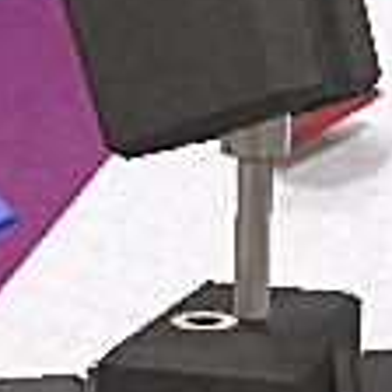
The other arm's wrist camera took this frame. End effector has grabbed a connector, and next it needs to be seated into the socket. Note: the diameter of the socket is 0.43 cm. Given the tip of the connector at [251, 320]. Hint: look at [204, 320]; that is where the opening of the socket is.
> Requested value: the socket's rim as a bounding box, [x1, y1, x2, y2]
[185, 316, 222, 325]
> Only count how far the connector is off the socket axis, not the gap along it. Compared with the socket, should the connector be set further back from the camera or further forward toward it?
Further back
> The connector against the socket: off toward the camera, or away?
toward the camera
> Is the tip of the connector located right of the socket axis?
yes
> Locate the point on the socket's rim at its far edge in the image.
[204, 316]
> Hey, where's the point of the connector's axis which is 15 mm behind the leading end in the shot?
[254, 183]
